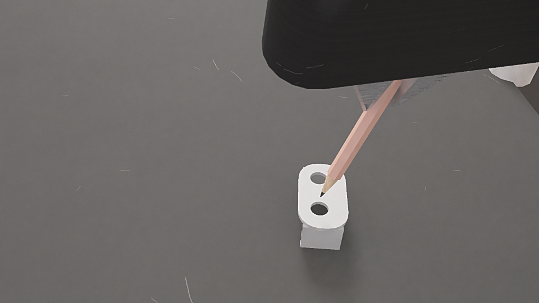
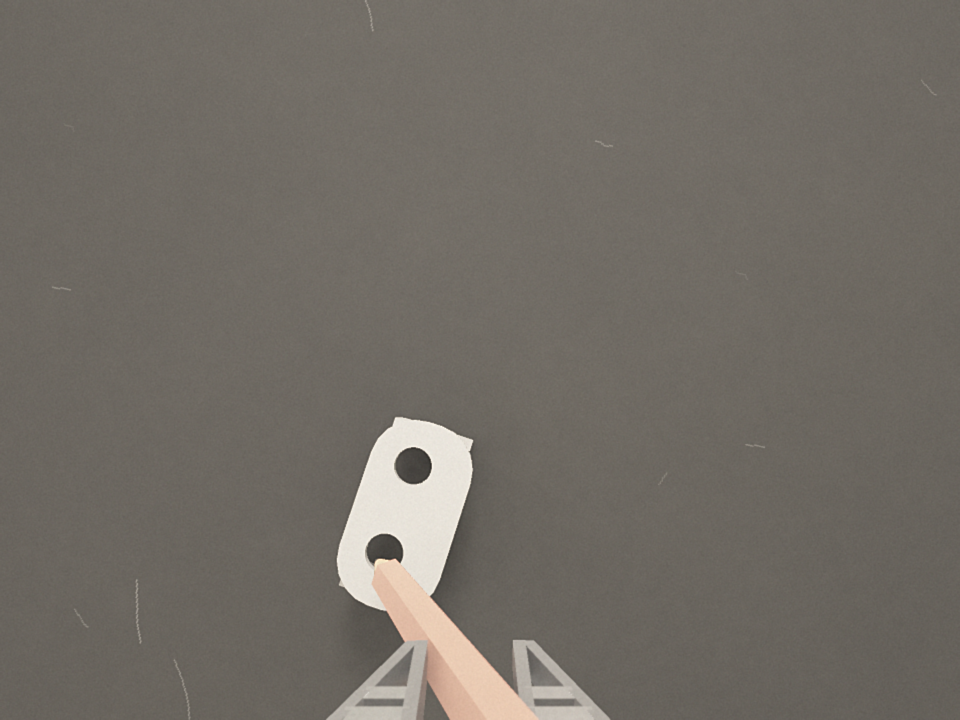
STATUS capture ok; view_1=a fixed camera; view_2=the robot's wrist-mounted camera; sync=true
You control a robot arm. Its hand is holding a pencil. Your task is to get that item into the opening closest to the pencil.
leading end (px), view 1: [320, 196]
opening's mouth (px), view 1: [319, 208]
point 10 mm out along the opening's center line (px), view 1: [320, 198]
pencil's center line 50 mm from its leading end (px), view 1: [356, 139]
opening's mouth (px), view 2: [384, 553]
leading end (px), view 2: [376, 560]
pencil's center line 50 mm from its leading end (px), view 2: [417, 616]
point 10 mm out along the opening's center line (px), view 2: [378, 561]
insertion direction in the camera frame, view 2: [0.00, 0.09, 1.00]
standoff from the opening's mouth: 11.3 mm
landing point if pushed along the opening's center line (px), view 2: [383, 550]
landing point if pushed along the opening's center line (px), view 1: [318, 207]
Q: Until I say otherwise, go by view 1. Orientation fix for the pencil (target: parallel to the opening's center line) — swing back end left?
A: yes
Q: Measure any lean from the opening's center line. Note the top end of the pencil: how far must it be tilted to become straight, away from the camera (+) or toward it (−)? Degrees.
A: -10°
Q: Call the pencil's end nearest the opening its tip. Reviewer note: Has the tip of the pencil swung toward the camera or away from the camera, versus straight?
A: The tip has swung 10° toward the camera.
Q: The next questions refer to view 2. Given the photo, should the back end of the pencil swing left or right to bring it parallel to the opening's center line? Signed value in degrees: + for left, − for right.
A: 21
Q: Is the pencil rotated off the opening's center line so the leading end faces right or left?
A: left
